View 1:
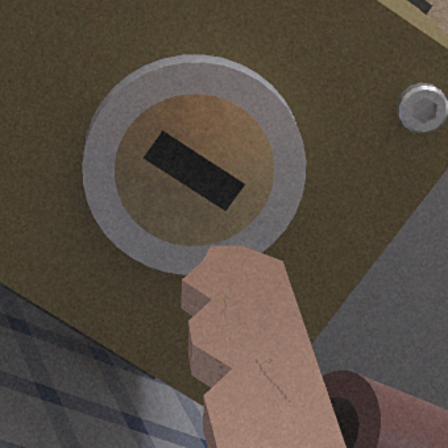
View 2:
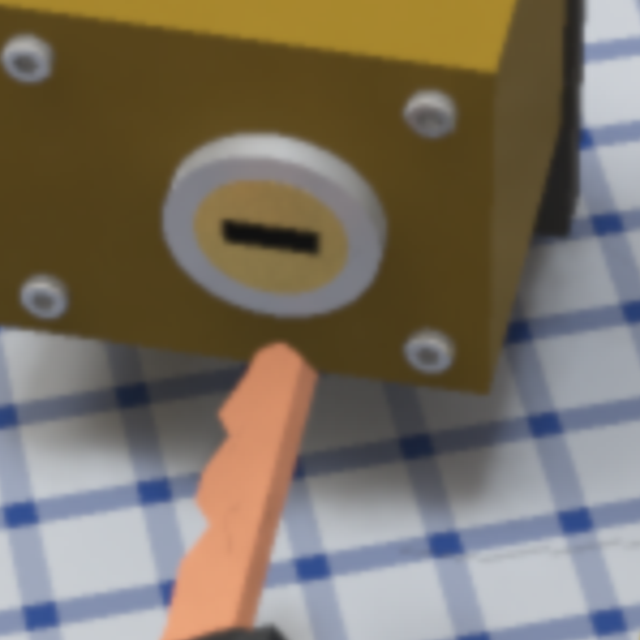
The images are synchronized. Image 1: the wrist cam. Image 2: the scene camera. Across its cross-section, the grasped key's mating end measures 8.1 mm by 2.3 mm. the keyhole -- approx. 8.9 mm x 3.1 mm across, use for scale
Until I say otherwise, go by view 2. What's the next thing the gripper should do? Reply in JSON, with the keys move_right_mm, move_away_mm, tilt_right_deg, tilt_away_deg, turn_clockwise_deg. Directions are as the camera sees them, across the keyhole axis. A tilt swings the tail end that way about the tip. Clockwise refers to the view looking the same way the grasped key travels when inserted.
{"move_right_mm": -3.7, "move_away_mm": -0.7, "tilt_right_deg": -2, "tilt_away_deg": 0, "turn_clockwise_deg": 33}
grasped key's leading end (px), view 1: [225, 259]
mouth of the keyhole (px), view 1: [194, 171]
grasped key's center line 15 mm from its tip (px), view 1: [246, 347]
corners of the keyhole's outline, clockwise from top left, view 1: [162, 130], [245, 184], [225, 211], [142, 158]
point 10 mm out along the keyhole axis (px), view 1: [199, 210]
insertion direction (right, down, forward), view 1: [-0.01, -0.26, 0.97]
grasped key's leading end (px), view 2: [278, 354]
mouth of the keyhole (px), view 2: [271, 237]
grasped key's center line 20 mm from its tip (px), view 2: [232, 528]
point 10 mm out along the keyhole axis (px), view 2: [245, 316]
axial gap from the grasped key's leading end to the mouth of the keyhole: 12 mm
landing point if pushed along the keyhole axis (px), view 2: [309, 254]
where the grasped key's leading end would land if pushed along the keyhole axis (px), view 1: [216, 205]
